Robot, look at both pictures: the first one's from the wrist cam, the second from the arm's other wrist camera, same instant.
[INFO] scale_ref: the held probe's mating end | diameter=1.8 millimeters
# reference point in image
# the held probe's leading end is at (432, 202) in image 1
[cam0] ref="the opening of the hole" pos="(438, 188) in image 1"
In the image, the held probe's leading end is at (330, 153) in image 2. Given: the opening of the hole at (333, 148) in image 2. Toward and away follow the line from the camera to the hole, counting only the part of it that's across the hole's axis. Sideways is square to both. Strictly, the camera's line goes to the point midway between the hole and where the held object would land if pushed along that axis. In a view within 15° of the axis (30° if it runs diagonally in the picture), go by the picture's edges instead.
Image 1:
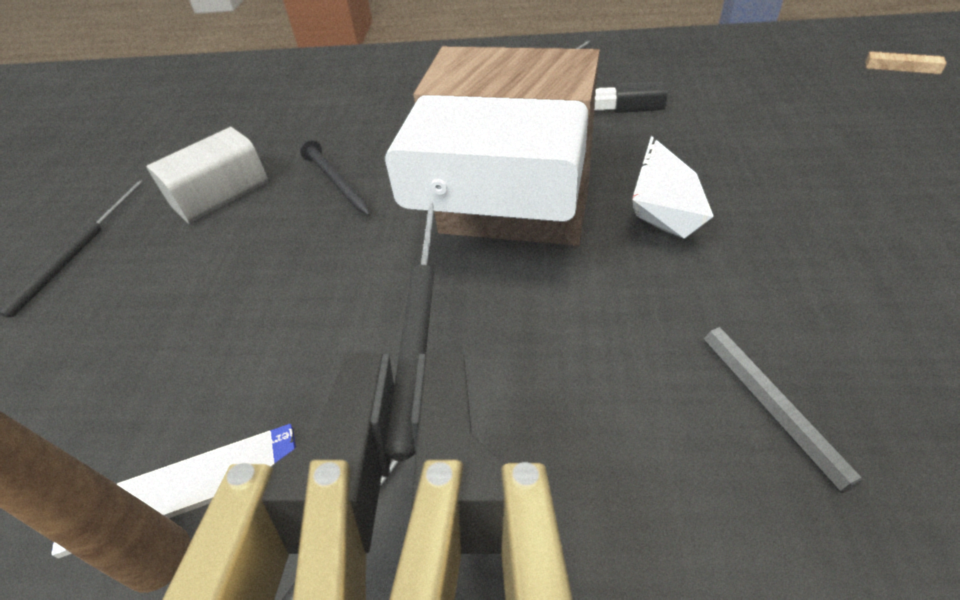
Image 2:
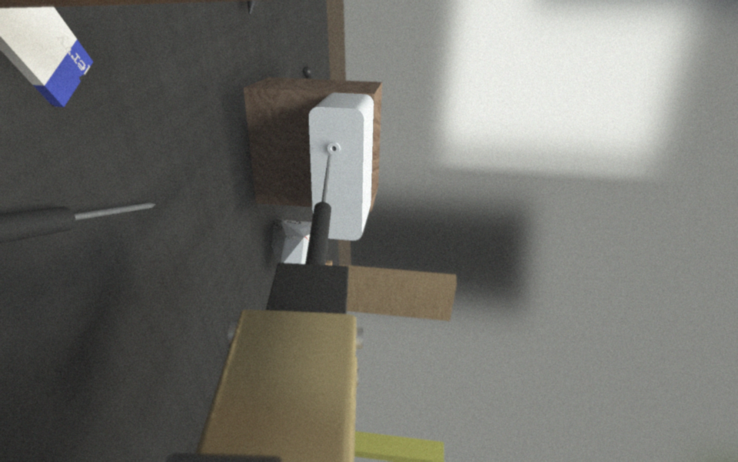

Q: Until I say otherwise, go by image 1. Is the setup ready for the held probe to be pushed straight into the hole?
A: Not yet. Tilt the held probe's rear end 8 degrees left and 12 degrees farther from the camera, pivoting on its tip. Then guide it straight in.
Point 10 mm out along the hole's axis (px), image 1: (430, 205)
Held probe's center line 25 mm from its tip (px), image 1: (426, 243)
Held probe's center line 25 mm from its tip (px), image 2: (325, 185)
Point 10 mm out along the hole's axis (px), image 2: (329, 155)
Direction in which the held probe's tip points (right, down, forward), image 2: [0.00, -0.65, 0.76]
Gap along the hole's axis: 8.3 mm
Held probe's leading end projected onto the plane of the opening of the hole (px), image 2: (333, 148)
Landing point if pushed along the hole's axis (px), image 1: (438, 187)
